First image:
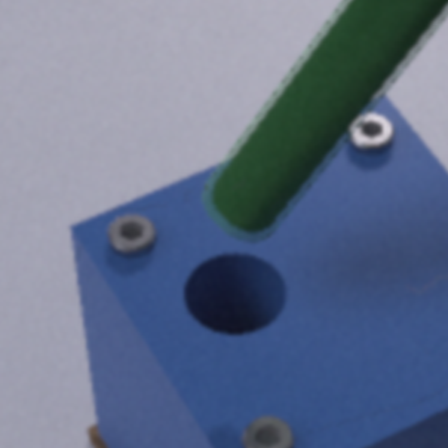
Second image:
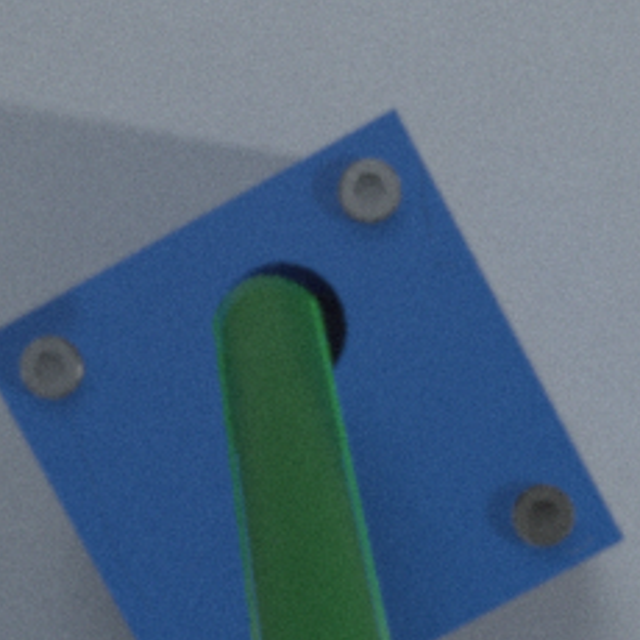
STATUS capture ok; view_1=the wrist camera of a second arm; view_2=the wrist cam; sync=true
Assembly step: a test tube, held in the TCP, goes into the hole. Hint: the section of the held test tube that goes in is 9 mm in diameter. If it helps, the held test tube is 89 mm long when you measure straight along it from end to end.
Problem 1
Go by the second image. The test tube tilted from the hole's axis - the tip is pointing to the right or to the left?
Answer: Left
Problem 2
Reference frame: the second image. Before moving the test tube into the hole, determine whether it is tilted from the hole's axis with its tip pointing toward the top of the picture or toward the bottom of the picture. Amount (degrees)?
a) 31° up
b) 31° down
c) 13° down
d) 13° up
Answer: a
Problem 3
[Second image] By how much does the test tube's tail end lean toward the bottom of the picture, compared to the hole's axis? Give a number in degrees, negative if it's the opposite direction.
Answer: +31
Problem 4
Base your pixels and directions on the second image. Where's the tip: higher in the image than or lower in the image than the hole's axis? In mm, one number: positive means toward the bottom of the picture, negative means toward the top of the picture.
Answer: +0.1
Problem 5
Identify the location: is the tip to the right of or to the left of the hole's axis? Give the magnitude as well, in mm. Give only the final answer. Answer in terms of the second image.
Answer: Left, 0.2 mm
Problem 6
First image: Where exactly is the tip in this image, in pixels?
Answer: (235, 213)
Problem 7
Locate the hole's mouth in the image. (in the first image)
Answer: (235, 293)
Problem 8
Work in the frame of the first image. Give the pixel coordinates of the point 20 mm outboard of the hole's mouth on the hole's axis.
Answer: (234, 177)
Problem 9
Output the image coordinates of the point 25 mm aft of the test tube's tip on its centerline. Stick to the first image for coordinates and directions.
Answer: (366, 44)
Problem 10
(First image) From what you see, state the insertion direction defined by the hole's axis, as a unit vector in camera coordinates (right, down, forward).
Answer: [0.00, 0.52, 0.86]
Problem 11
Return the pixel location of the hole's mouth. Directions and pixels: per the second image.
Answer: (281, 328)
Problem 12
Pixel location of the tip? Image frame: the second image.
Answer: (266, 320)
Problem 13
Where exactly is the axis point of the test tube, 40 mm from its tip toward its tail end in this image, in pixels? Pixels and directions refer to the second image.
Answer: (314, 604)
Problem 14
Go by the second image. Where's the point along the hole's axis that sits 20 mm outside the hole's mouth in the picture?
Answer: (262, 315)
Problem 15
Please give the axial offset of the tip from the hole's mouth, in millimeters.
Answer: 14.3 mm
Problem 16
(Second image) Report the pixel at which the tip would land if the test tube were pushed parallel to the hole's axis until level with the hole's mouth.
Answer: (279, 329)
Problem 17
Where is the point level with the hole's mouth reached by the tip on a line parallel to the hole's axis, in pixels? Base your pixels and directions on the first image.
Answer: (235, 294)
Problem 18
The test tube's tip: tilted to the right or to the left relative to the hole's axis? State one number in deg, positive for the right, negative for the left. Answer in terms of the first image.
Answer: -31
